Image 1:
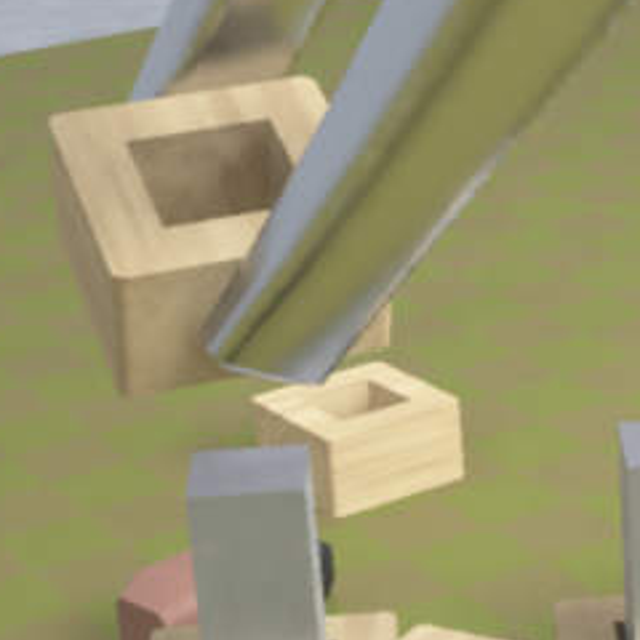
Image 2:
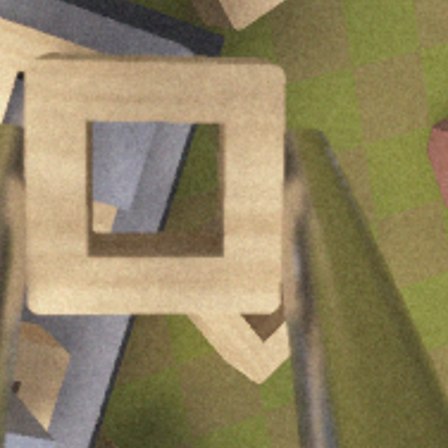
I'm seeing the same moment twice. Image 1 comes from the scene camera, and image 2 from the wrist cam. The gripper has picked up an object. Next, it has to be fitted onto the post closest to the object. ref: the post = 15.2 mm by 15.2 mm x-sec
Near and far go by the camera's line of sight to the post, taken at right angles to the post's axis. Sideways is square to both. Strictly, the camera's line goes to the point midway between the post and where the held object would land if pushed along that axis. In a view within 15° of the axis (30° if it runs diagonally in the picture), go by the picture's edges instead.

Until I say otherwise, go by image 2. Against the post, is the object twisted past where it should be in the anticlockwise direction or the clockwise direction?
anticlockwise
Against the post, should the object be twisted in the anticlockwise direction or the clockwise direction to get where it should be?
clockwise
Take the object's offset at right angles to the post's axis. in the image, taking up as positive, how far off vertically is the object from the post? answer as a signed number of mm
+1 mm
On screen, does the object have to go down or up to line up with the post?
Down
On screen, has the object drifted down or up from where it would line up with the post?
Up
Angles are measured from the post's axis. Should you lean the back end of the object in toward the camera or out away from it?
away
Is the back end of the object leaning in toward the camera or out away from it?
toward
